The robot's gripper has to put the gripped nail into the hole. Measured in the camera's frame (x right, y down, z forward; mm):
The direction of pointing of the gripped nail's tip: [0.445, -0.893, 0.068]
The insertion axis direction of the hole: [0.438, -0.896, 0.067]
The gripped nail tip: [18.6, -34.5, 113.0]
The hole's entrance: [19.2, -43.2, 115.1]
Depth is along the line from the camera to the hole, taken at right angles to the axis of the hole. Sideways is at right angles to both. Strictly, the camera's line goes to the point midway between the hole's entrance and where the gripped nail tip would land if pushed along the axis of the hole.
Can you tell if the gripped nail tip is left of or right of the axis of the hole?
right

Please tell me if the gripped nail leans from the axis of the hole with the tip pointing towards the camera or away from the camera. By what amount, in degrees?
0.1° away

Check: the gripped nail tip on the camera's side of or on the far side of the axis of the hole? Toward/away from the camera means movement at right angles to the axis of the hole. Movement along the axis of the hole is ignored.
camera's side
